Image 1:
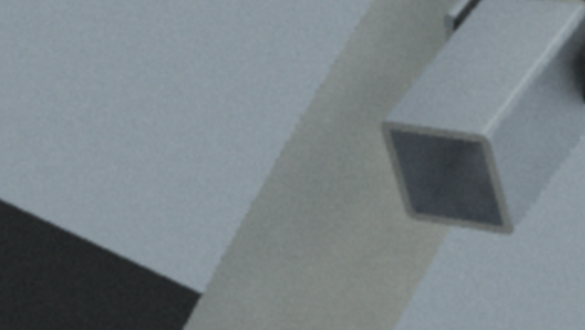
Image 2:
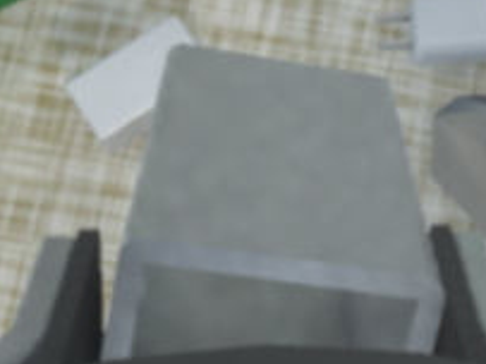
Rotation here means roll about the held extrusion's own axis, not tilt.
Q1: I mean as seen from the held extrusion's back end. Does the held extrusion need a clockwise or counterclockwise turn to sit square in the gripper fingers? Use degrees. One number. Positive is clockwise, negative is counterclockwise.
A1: -9.8
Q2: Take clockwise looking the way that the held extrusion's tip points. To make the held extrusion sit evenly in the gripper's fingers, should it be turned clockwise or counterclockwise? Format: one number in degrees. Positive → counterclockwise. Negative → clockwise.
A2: 9.8
